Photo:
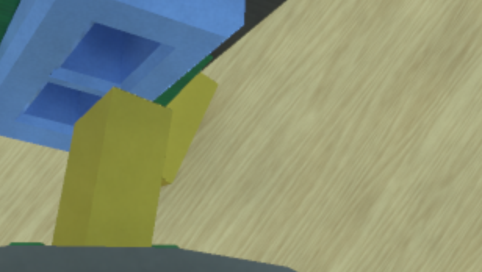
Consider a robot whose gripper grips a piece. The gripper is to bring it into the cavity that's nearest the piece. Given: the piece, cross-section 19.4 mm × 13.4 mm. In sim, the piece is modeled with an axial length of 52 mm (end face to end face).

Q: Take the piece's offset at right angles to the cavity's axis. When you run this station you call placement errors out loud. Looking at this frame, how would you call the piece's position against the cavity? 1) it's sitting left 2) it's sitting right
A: 2
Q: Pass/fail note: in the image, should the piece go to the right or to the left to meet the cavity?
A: To the left
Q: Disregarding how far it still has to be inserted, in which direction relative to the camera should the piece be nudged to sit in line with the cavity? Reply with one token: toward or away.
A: toward
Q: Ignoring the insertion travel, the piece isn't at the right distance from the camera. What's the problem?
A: It's too far from the camera.
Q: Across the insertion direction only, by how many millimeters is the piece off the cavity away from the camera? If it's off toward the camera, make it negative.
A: +1.1 mm
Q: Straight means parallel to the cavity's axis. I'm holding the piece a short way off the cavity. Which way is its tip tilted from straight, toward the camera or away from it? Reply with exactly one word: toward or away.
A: away
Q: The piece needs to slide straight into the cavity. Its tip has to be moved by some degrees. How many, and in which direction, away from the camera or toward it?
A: 3 degrees, toward the camera.
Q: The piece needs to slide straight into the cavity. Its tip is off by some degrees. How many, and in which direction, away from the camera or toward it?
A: 3 degrees, away from the camera.
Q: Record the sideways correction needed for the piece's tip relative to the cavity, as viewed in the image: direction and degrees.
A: Left, 5°
